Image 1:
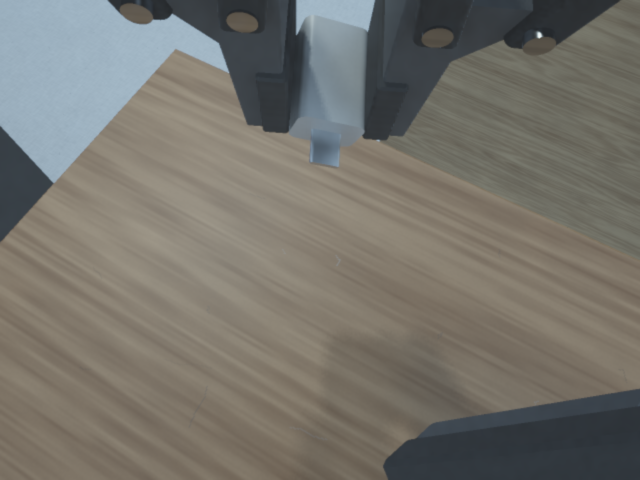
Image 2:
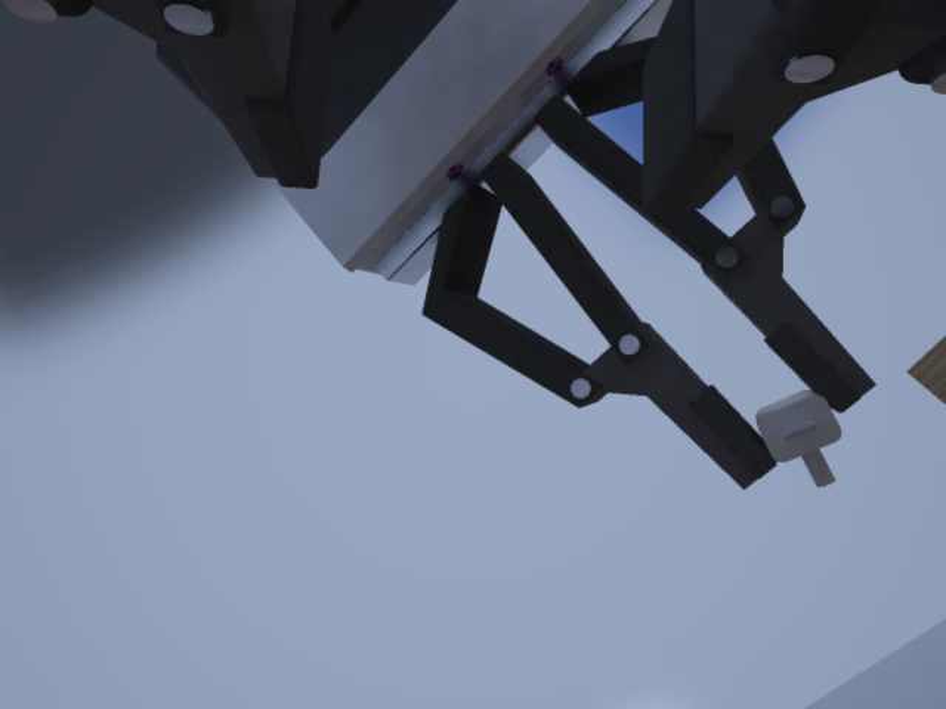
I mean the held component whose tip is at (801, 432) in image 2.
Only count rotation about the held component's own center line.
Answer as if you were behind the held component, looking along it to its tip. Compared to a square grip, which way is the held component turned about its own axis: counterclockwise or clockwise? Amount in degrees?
16° counterclockwise

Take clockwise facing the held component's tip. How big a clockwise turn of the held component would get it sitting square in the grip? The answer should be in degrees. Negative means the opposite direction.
-16

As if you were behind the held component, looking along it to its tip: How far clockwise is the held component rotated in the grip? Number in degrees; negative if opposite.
-16

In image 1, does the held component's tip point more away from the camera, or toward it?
toward
